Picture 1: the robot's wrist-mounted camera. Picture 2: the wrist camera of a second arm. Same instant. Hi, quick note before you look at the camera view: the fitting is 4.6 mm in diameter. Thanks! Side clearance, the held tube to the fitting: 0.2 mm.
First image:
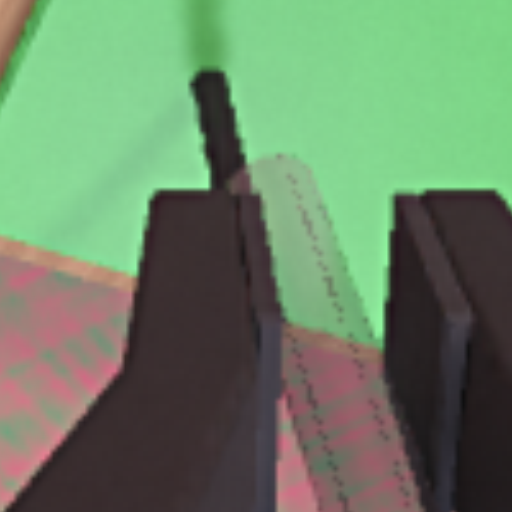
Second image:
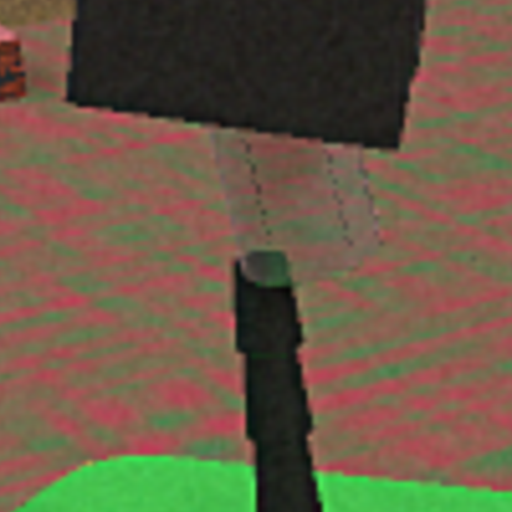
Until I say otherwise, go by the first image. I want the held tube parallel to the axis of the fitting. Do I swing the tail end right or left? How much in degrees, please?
Left, 3°
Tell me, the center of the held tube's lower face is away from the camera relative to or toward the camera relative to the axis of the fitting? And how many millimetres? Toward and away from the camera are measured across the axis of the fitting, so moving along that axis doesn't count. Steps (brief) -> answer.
The first image: leading end at [269, 187], fitting at [237, 213]
The second image: leading end at [312, 258], fitting at [260, 259]
Let g be the gap along the axis, d the offset away from the first image's camera, and s the offset to the right in the first image
s ≈ 3.7 mm
In the first image it looks -1.9 mm out along the axis: 0.62 g + 0.78 d - 0.02 s = -1.9
In the second image it looks -0.3 mm out along the axis: 0.95 g - 0.03 d - 0.3 s = -0.3
Solving: g = 0.8 mm, d = -2.9 mm
So: Toward, 2.9 mm
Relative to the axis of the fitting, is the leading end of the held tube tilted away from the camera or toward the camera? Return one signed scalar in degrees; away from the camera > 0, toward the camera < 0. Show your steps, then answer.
Leading end at [269, 187]
30 mm back along its center line: [351, 429]
If it were straight, that would be at [324, 405]
The difference has a component of 31.4 px away from the camera
At about 8.36 px/mm, that's 31.4 / 8.36 = 3.8 mm
Its tail end leans asin(3.8 / 30) = 7° that way, so its leading end points toward the camera
So: -7
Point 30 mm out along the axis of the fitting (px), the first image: [285, 432]
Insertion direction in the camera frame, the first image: [-0.08, -0.57, 0.82]
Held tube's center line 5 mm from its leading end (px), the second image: [295, 186]
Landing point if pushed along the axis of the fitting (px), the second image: [314, 269]
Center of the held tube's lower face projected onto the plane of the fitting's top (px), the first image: [267, 182]
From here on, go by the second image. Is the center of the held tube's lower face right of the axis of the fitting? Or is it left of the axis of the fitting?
Right
